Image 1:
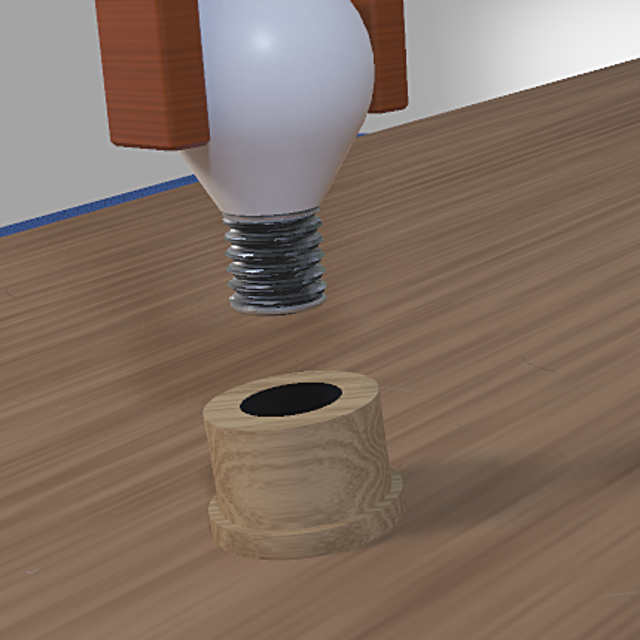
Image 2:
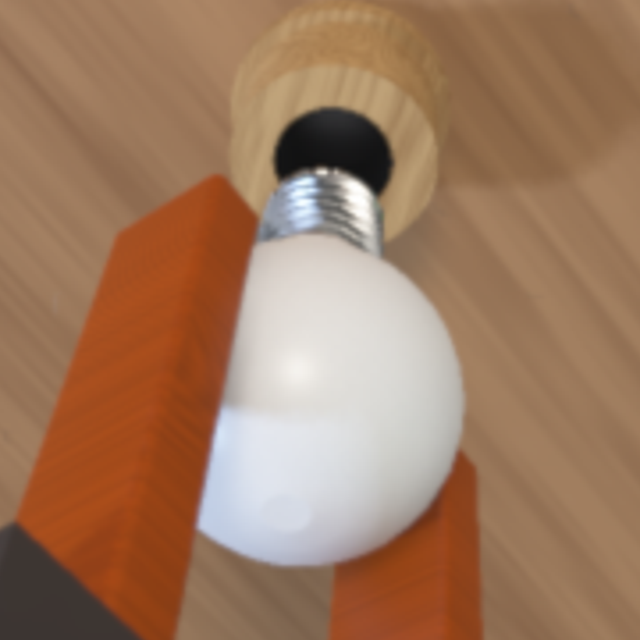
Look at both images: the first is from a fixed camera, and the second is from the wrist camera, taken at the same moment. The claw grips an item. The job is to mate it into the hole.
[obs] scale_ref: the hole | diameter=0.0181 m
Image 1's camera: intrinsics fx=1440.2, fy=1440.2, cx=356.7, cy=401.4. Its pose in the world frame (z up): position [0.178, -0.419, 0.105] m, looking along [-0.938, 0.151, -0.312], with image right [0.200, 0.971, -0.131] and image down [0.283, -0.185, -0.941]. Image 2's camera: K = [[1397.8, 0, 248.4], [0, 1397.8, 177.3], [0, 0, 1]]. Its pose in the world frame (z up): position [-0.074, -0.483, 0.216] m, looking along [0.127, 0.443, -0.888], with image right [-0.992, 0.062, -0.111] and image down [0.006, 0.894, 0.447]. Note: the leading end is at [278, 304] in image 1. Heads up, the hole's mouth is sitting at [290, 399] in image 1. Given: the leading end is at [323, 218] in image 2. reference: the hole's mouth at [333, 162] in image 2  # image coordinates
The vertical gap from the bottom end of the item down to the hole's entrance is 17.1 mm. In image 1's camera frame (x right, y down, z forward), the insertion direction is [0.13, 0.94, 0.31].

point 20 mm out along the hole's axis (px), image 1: [273, 288]
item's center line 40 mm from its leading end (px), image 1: [260, 64]
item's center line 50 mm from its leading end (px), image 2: [292, 467]
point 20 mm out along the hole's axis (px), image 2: [324, 226]
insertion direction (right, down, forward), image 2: [0.11, -0.45, 0.89]
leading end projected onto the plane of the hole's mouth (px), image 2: [331, 164]
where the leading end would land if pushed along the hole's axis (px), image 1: [293, 399]
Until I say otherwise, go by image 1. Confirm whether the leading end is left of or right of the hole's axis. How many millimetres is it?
right, 0.4 mm
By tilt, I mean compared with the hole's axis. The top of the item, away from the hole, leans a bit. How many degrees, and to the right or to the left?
4° to the right
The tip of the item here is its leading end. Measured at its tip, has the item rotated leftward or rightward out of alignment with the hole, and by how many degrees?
Leftward, 4°
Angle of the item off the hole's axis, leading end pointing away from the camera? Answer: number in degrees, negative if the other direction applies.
0
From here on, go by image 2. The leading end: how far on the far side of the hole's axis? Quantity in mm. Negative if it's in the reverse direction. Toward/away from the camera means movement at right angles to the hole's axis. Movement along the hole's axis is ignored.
0.4
